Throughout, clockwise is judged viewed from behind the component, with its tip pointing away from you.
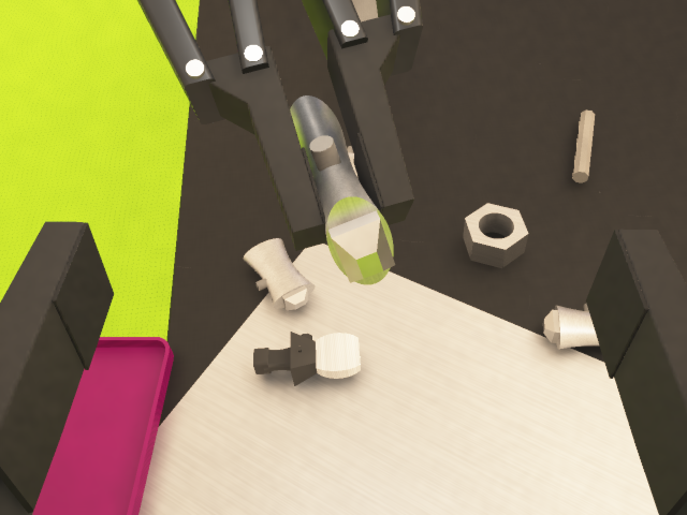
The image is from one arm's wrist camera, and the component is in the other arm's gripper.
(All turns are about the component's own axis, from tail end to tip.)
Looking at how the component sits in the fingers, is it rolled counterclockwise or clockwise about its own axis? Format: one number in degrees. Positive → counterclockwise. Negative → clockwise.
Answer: -8

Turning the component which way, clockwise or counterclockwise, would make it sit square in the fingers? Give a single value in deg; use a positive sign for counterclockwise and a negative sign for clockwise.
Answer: 8
